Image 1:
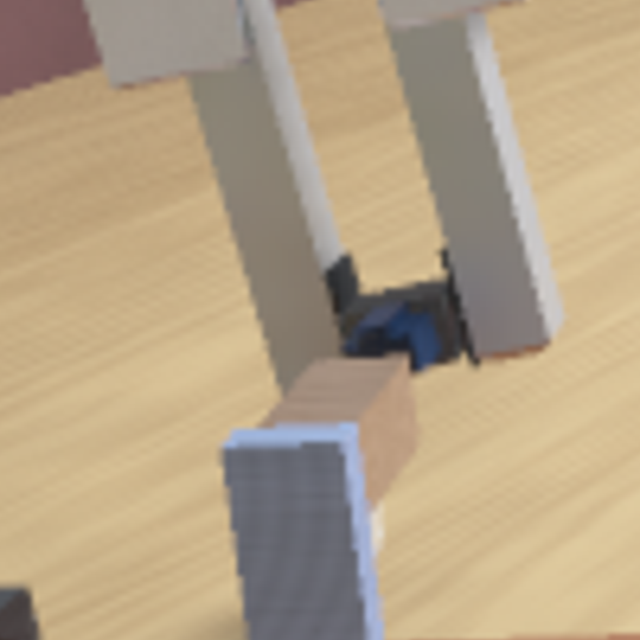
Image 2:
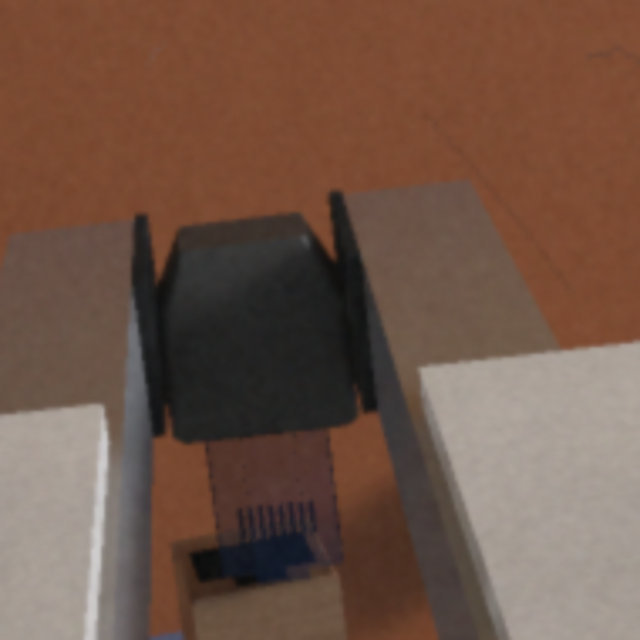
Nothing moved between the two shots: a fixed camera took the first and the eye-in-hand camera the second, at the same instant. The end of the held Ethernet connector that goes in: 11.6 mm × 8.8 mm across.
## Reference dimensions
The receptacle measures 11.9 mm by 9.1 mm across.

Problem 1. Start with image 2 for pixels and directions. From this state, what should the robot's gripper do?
Turn the held Ethernet connector 9° counterclockwise, as seen from its tail end. Shift the held Ethernet connector 2.9 mm left and 5.2 mm farther from the camera. Then slide it straight in.
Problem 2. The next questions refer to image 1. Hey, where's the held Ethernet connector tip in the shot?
(380, 362)
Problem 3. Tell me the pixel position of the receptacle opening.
(368, 402)
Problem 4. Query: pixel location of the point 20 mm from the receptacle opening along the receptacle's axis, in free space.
(394, 369)
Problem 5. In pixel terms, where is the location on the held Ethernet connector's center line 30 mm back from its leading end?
(418, 315)
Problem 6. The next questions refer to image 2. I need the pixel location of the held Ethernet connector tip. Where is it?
(281, 556)
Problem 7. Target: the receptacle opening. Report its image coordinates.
(251, 556)
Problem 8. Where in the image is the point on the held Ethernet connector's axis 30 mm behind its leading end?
(245, 264)
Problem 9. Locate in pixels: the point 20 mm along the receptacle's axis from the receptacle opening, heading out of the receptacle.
(227, 369)
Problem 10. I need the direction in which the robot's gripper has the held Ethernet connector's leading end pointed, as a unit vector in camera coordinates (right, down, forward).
[0.13, 0.97, 0.22]
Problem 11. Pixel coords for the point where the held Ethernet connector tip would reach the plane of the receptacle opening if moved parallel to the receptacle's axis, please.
(284, 578)
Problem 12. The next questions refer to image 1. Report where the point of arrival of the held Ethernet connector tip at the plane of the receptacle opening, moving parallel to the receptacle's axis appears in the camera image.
(377, 365)
